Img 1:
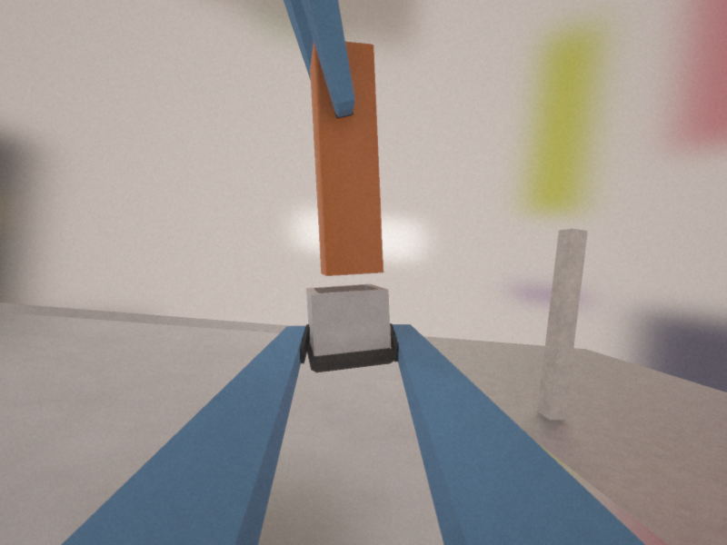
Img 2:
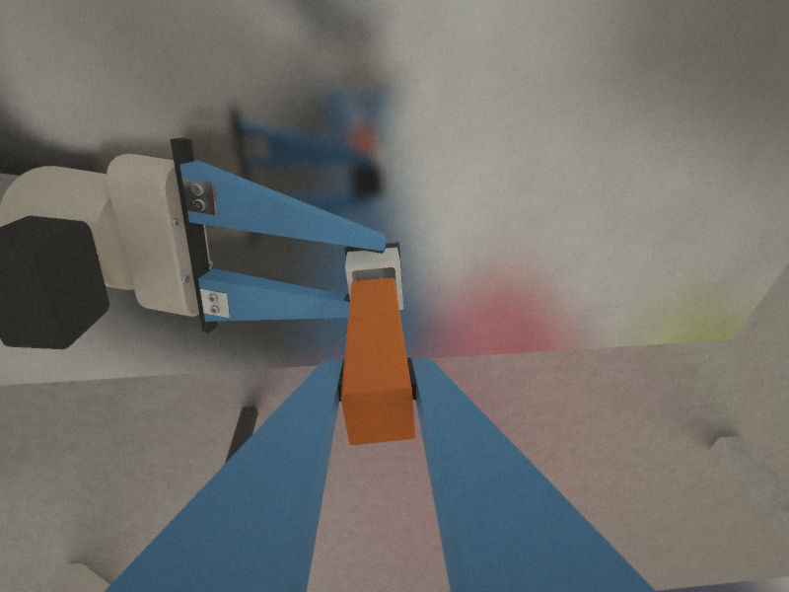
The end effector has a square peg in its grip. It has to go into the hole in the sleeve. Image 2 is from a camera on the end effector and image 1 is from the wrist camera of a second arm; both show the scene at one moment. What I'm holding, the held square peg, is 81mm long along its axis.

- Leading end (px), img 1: [350, 273]
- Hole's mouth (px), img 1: [344, 288]
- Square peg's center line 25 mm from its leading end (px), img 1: [347, 208]
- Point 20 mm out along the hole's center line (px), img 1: [341, 236]
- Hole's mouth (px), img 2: [375, 288]
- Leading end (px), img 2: [375, 298]
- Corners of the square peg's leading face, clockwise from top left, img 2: [351, 281], [394, 277], [397, 314], [356, 318]
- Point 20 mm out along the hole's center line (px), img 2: [376, 307]
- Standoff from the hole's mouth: 5.9 mm
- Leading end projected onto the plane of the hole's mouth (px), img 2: [374, 293]
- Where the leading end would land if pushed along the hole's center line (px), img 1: [351, 288]
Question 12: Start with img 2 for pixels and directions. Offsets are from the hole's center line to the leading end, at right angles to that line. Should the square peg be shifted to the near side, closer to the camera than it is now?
Yes
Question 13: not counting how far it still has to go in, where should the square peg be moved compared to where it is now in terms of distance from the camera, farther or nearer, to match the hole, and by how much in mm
nearer, 2.8 mm
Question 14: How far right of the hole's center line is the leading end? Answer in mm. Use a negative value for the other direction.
-0.4
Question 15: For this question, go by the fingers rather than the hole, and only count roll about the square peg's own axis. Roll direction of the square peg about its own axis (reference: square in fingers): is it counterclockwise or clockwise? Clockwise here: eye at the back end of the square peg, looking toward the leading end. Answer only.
Counterclockwise
